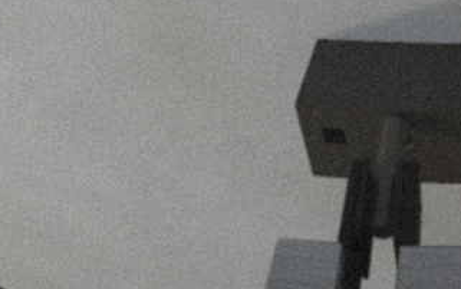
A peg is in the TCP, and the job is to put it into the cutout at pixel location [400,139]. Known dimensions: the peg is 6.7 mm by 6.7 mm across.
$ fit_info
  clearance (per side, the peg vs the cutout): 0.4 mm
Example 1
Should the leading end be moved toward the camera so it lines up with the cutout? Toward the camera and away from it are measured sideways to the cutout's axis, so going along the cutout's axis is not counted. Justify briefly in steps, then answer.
Leading end at (395, 123), cutout at (400, 139)
Gap along the axis ≈ 1.2 mm
Pushed straight in, it lands at (396, 120)
Its miss has a component of 18.4 px toward the camera
Scale that way ≈ 2.34 px/mm
Offset = 18.4 / 2.34 = 7.9 mm
Answer: no

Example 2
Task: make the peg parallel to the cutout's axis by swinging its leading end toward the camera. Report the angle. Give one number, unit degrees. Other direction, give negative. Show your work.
Leading end at (395, 123)
30 mm back along its center line: (383, 213)
If it were straight, that would be at (382, 211)
The difference has a component of 1.0 px away from the camera
At about 2.24 px/mm, that's 1.0 / 2.24 = 0.4 mm
Its tail end leans asin(0.4 / 30) = 1° that way, so its leading end points toward the camera
Answer: -1

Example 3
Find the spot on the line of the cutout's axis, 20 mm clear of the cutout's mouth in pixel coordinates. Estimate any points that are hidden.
(392, 195)
